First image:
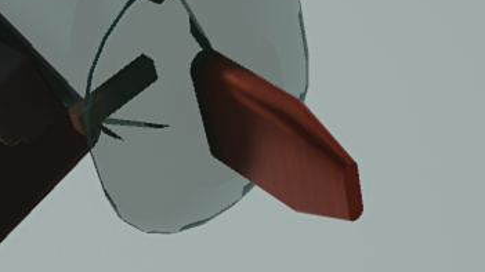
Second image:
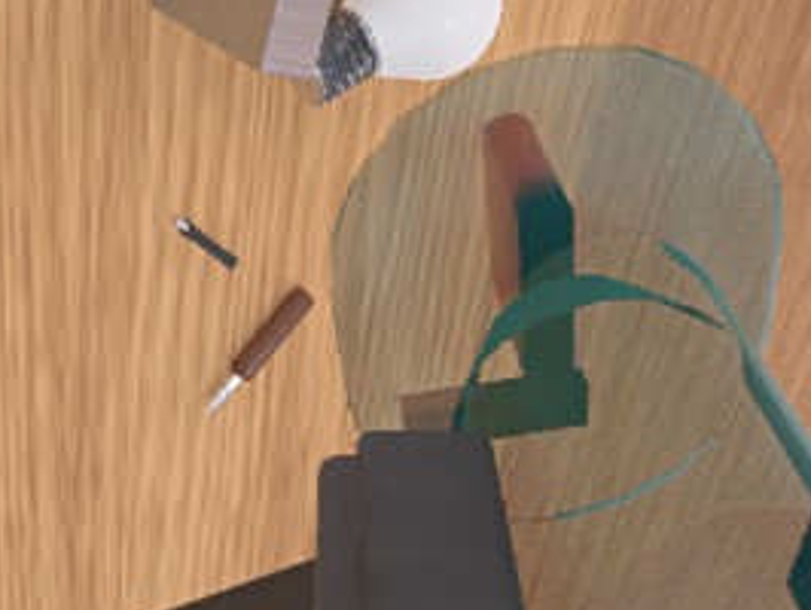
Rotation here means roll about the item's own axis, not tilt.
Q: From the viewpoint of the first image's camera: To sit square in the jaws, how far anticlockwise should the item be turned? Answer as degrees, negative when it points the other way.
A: 10
